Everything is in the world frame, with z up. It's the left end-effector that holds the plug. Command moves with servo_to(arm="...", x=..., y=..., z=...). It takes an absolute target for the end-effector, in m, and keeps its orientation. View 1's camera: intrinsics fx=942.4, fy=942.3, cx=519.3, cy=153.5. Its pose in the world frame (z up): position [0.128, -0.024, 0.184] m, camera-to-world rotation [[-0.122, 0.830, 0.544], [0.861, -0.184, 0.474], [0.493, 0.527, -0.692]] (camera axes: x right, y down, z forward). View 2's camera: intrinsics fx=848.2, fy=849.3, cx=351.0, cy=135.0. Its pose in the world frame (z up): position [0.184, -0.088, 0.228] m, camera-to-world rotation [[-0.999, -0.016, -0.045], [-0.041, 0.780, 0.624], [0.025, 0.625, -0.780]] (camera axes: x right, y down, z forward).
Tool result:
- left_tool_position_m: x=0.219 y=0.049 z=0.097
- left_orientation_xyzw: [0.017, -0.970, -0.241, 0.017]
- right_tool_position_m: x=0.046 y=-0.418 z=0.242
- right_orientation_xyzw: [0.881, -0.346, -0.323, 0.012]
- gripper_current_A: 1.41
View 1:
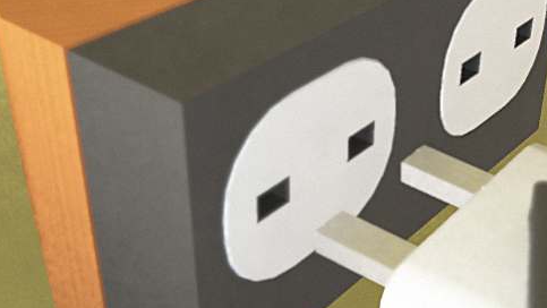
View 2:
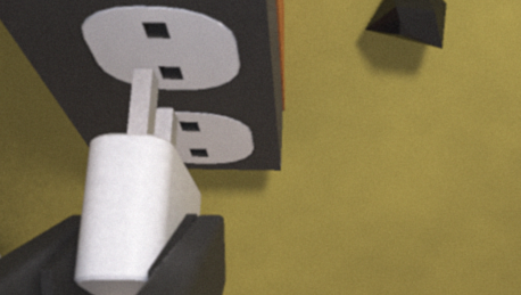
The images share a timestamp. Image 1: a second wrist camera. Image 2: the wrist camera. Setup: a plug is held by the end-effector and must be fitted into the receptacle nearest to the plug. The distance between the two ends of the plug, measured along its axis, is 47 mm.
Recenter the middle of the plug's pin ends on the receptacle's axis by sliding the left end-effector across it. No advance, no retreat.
servo_to(arm="left", x=0.218, y=0.049, z=0.097)

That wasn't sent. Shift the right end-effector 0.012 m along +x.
servo_to(arm="right", x=0.058, y=-0.418, z=0.242)
